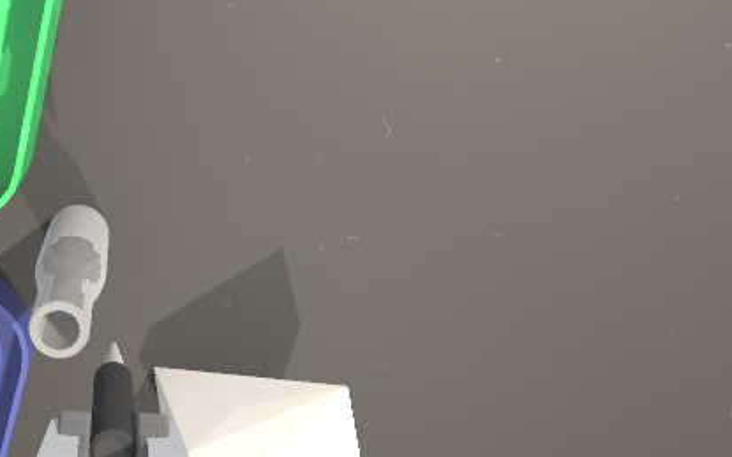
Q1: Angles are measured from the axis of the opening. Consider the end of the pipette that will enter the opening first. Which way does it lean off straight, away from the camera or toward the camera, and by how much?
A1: Away from the camera, 3°

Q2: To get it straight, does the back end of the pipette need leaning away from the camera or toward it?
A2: Away from the camera

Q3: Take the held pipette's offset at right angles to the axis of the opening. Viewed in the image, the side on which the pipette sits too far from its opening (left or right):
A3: Right

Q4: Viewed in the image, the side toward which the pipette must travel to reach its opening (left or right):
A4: Left

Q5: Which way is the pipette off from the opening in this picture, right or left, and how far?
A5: Right, 15.9 mm

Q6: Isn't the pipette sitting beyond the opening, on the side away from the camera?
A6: Yes
